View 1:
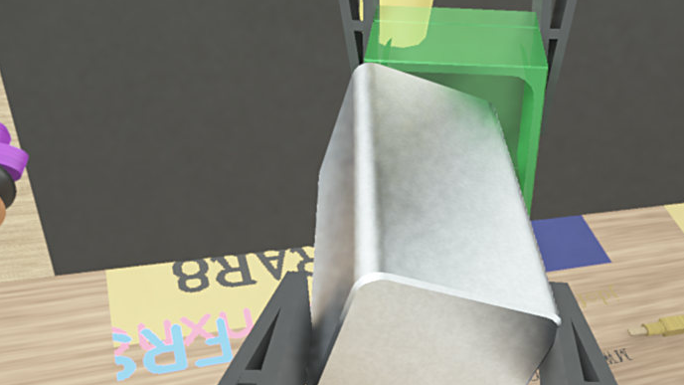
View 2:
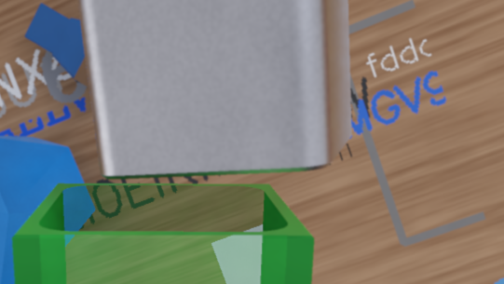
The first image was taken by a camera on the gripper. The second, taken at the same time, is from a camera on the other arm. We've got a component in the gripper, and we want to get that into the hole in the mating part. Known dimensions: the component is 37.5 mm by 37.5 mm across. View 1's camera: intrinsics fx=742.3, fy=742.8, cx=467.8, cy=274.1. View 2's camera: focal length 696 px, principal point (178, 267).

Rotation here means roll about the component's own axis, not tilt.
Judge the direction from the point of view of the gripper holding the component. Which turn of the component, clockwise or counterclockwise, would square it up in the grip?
Counterclockwise
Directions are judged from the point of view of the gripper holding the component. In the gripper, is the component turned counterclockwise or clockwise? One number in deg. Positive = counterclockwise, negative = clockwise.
-19
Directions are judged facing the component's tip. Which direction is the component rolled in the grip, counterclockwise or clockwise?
Counterclockwise
